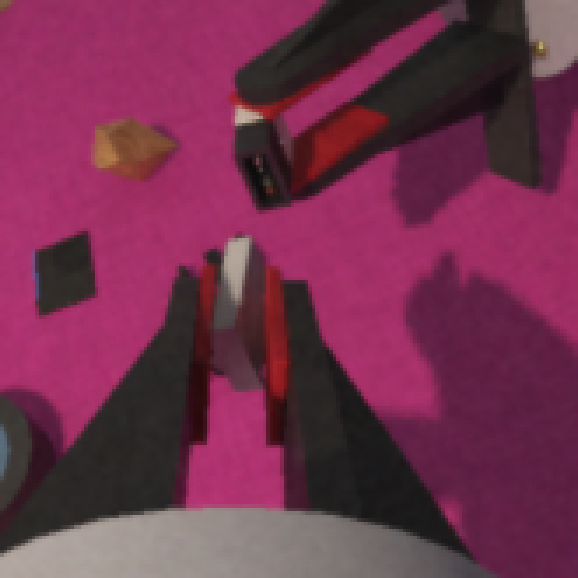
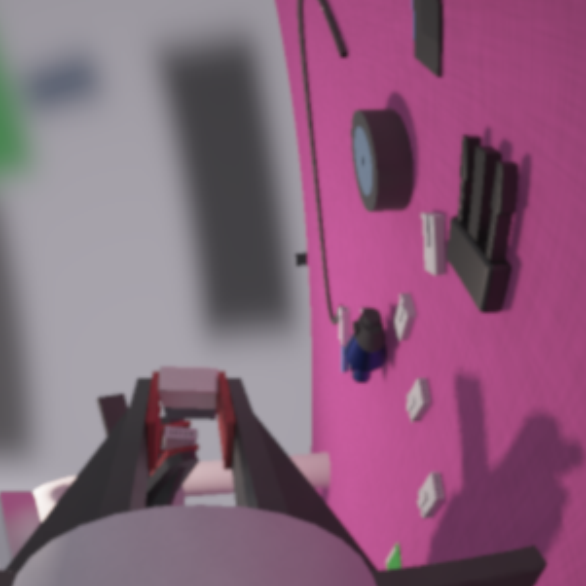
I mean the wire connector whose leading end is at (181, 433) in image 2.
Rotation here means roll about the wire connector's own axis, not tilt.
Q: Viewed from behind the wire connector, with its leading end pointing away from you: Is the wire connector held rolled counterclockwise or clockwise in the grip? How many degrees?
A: Counterclockwise, 21.4°
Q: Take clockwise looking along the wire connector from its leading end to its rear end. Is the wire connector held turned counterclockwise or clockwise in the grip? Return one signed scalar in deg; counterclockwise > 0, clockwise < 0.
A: -21.4
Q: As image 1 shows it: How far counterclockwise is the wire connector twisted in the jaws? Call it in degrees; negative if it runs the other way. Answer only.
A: 21.4
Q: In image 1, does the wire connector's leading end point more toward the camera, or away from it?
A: Away
